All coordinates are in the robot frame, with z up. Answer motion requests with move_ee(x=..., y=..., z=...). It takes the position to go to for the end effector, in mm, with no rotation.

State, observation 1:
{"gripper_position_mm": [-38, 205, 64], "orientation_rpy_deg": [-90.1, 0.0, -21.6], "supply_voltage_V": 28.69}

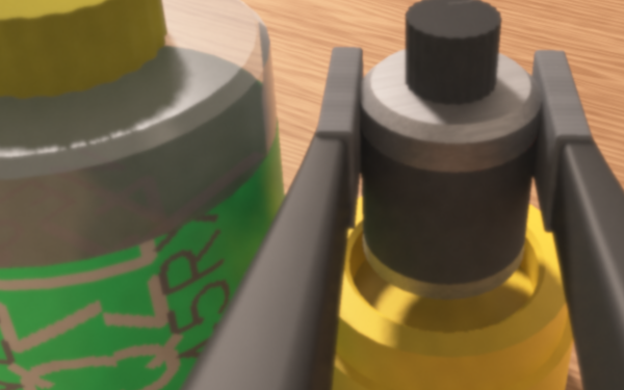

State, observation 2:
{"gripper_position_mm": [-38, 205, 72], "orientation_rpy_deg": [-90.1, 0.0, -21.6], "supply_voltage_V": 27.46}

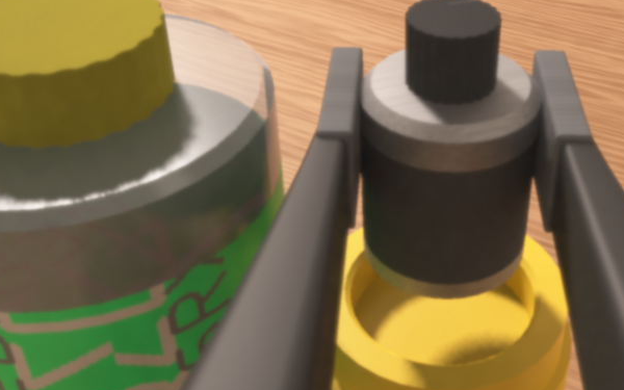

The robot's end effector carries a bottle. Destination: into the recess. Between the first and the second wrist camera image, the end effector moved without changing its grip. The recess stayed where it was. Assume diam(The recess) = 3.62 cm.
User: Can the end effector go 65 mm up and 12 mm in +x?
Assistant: move_ee(x=-26, y=205, z=137)

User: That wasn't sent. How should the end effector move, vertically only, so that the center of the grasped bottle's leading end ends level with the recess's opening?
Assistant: move_ee(x=-38, y=205, z=63)

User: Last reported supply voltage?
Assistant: 27.46 V
